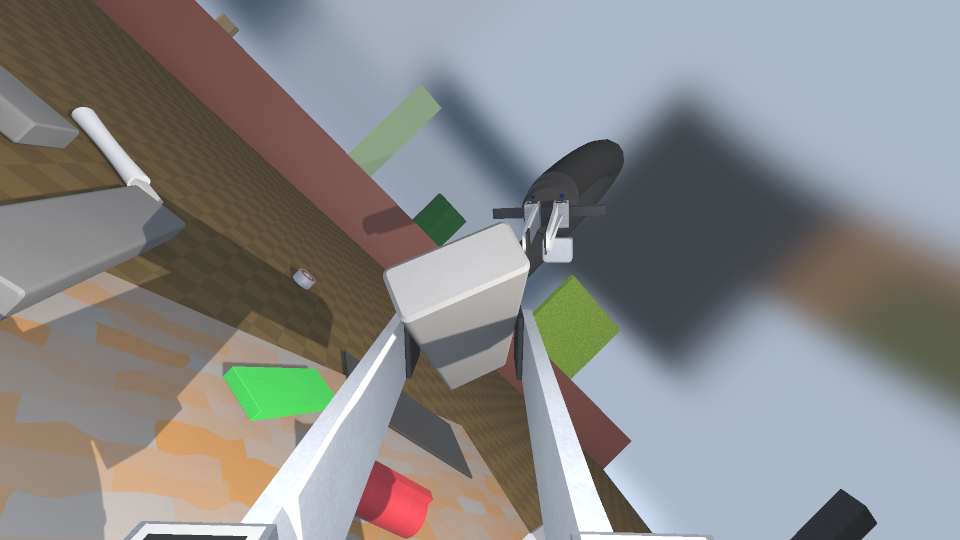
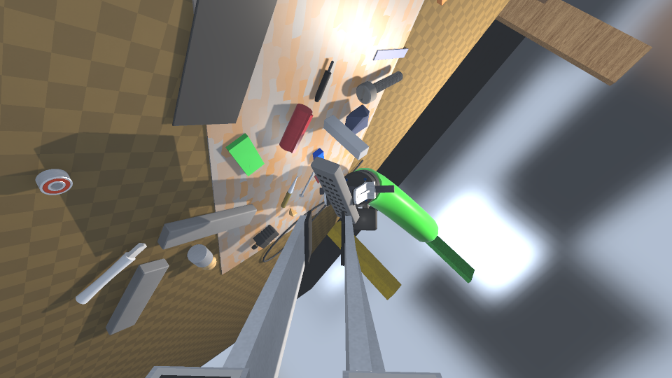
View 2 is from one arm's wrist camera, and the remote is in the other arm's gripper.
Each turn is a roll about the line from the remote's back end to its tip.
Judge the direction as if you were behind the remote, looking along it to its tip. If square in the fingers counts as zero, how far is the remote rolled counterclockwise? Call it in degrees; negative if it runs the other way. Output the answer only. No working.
+26
